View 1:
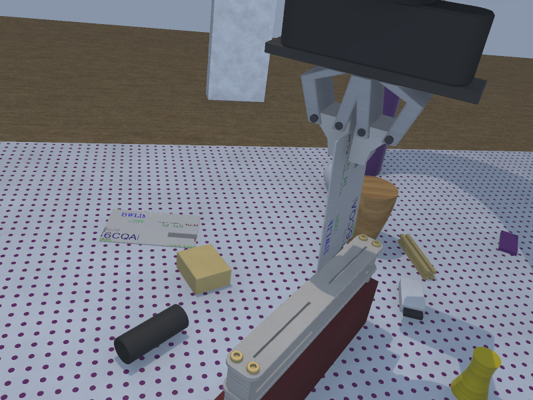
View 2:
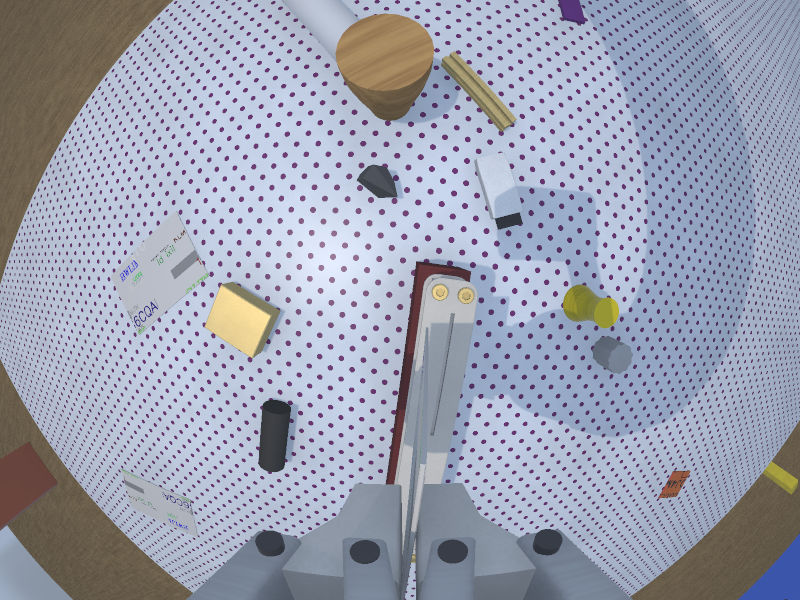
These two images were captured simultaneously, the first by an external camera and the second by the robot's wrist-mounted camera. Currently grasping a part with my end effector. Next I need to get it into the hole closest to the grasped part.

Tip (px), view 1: [336, 253]
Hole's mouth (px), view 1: [348, 264]
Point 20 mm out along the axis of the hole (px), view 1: [355, 239]
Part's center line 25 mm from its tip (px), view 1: [341, 220]
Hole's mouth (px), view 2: [442, 378]
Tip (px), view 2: [420, 393]
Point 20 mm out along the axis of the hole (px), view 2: [447, 398]
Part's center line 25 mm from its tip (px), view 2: [418, 424]
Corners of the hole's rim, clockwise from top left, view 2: [450, 314], [454, 315], [433, 434], [430, 434]
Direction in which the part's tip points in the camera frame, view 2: [0.08, -0.15, 0.99]
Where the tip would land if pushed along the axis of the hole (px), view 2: [419, 386]
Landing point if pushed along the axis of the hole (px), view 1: [334, 261]
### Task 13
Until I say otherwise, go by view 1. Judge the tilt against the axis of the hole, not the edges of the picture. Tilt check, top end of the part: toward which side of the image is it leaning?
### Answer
Left
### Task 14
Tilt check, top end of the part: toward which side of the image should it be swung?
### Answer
Right
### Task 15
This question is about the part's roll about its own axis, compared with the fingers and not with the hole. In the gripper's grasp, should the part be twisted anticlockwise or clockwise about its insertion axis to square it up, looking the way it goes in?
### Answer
Anticlockwise
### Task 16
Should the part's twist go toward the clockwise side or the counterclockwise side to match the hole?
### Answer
clockwise
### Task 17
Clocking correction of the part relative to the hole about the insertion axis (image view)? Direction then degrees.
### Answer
CW 3 deg
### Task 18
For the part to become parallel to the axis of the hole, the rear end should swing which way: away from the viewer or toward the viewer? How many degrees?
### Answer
1 degree toward
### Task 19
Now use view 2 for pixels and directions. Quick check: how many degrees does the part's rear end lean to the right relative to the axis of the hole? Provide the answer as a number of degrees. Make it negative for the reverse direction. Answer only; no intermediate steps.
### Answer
-4
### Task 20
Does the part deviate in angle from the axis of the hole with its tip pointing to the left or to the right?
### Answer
Right
